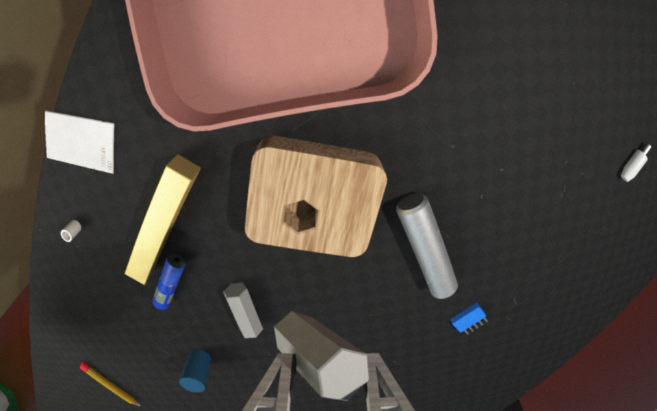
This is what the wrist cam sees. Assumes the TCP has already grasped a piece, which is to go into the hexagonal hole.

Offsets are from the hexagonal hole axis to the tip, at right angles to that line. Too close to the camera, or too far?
Too far.
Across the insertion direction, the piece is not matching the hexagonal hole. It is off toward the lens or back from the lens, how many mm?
Back from the lens, 8 mm.
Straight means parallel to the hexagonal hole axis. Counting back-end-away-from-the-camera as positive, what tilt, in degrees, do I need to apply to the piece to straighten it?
31 degrees
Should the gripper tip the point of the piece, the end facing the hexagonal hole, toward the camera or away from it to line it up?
Toward the camera
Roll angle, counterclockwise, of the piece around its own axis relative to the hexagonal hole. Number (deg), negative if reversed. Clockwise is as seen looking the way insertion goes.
11
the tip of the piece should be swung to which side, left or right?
right
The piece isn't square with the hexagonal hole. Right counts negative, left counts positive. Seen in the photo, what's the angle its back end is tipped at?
-21°
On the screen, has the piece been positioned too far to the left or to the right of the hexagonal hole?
It has been positioned too far to the right.
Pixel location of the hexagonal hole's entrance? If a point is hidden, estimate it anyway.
[300, 217]
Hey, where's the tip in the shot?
[294, 332]
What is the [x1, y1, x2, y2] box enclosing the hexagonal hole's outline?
[283, 201, 318, 232]
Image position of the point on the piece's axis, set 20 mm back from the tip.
[313, 349]
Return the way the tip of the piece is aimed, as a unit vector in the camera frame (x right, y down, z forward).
[-0.42, 0.01, 0.91]
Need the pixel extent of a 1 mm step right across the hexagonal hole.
1.7
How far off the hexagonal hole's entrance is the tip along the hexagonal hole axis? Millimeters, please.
80 mm
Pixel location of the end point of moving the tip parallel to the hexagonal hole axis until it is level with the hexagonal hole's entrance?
[301, 228]
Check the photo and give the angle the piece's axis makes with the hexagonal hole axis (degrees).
36
